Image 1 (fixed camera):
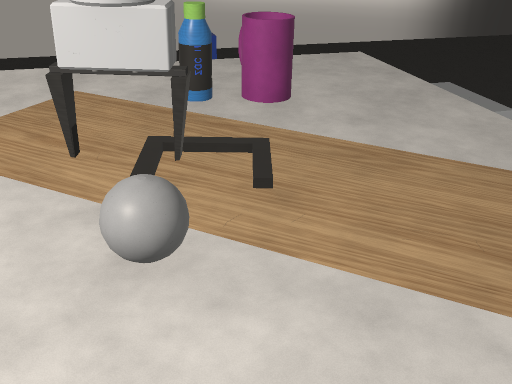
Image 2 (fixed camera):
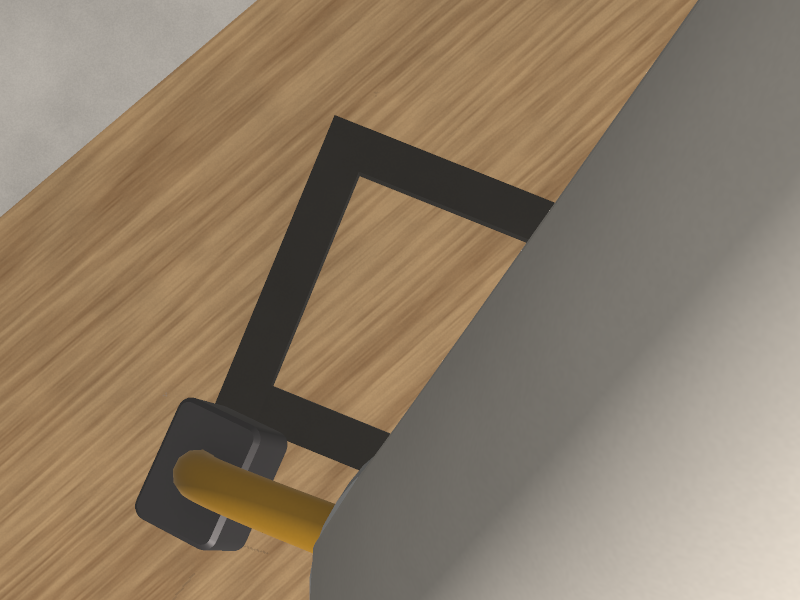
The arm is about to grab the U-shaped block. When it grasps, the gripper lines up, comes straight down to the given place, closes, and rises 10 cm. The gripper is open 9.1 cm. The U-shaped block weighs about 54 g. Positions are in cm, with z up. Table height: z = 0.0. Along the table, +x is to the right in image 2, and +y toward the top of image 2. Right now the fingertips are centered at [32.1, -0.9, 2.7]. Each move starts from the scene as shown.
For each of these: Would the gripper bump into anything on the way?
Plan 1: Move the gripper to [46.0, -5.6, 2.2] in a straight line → Yes.
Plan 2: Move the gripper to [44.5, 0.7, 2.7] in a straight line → Yes.
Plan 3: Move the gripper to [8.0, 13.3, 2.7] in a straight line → Yes.
